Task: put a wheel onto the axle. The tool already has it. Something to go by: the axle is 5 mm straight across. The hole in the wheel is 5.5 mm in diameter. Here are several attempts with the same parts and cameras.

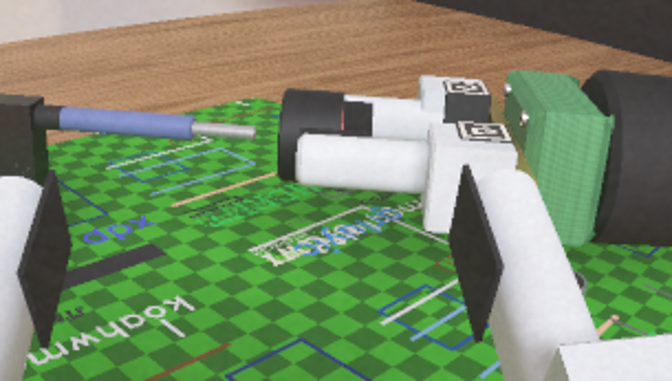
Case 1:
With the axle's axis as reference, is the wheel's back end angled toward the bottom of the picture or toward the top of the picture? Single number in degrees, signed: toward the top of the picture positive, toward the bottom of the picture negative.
+0.8

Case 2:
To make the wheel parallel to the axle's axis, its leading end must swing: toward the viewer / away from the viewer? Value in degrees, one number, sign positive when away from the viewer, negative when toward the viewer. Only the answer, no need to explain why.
+2.4
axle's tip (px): (255, 133)
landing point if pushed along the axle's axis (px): (254, 132)

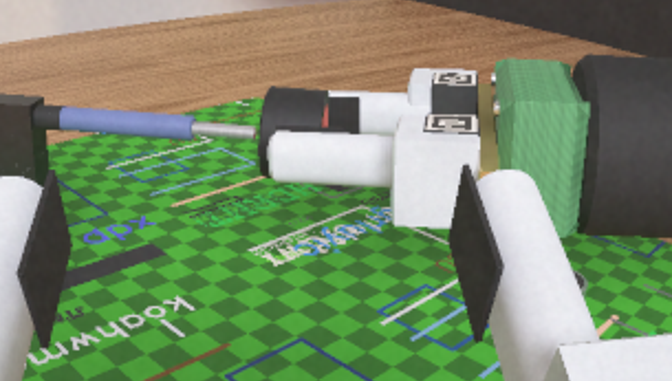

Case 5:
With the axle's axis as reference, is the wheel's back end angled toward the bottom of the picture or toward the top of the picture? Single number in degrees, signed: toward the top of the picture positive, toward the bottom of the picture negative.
0.0

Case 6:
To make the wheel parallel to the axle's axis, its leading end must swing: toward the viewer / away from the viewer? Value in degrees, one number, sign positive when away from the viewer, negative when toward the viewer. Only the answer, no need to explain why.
0.0
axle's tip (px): (255, 133)
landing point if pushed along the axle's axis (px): (256, 131)

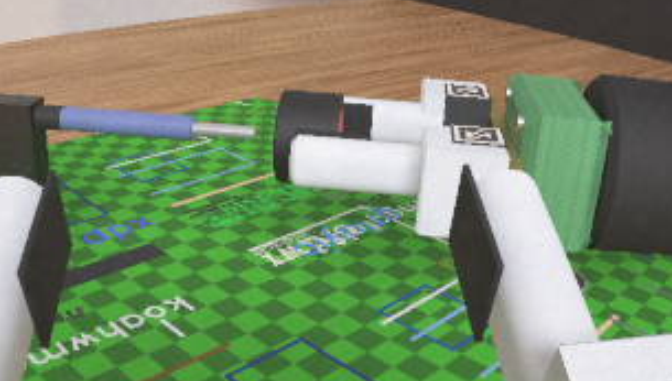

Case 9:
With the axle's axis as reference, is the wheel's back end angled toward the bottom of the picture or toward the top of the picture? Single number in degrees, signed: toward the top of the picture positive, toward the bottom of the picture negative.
0.0

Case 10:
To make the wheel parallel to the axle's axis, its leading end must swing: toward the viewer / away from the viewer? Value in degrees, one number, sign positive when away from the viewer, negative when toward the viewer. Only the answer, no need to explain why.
0.0
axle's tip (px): (255, 133)
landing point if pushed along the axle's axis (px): (255, 133)

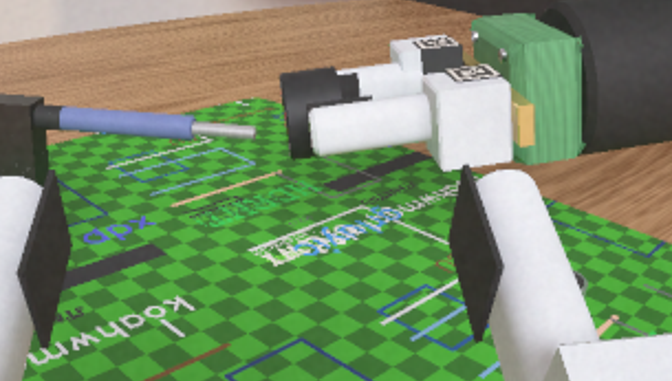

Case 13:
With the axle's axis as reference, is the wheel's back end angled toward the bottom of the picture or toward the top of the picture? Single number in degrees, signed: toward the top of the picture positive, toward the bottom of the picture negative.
+12.7

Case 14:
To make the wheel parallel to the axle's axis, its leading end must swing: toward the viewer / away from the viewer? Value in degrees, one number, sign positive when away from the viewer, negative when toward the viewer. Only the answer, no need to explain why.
+9.3
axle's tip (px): (255, 133)
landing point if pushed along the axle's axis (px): (264, 115)

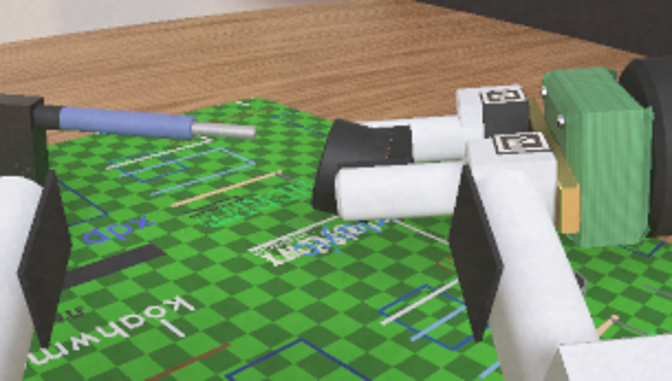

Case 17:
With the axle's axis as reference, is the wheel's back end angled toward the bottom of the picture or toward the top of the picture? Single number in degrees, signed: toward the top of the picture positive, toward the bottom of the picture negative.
-10.4

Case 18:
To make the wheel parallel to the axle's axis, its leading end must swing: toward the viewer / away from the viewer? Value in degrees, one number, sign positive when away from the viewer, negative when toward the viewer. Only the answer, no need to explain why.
0.0
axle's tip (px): (255, 133)
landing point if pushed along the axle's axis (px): (252, 156)

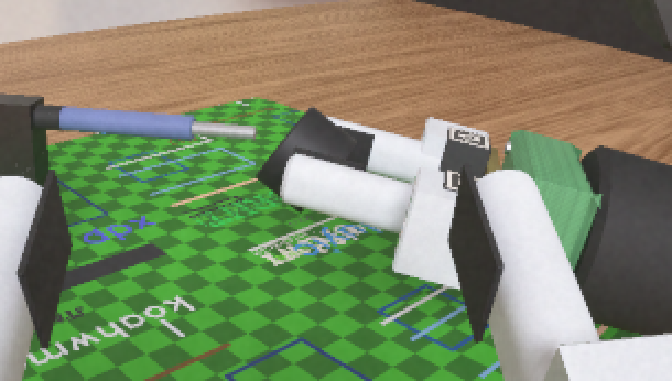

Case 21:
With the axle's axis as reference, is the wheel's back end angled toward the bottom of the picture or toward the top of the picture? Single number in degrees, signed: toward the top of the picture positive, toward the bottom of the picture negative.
-33.9

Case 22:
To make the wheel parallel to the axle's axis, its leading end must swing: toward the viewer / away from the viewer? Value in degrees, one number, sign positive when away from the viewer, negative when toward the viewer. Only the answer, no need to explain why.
+6.3
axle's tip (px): (255, 133)
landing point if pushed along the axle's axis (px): (256, 139)

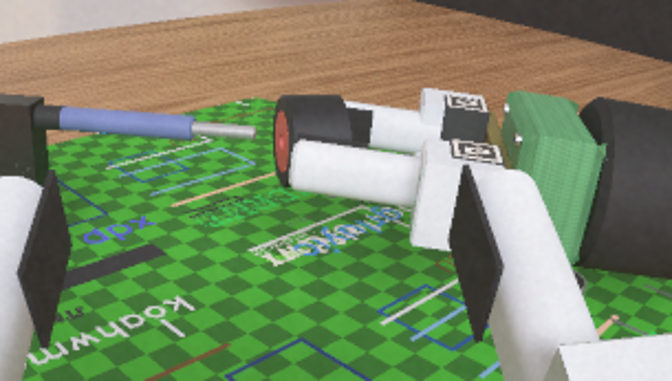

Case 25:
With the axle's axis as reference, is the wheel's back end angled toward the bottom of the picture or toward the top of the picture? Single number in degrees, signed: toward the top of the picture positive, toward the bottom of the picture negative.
+6.3

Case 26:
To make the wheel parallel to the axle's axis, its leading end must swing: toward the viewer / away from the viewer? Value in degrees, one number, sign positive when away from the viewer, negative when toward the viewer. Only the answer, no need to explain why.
+21.0
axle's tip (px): (255, 133)
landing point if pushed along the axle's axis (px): (255, 139)

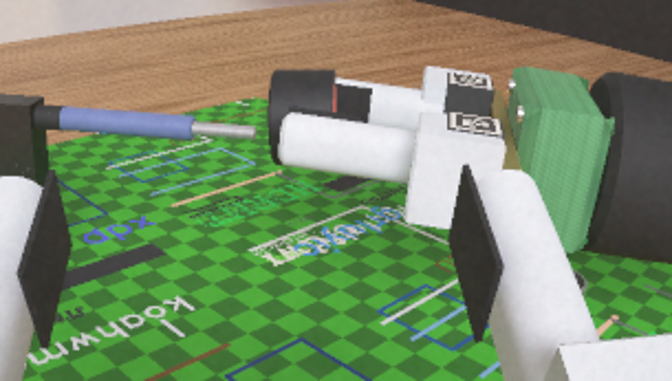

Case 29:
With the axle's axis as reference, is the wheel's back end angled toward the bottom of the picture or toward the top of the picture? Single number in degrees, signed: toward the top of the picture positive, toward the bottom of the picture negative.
+4.4

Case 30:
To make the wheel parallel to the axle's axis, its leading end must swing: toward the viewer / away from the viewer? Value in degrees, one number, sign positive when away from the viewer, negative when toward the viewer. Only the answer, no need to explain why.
+1.6
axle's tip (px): (255, 133)
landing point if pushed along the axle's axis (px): (252, 115)
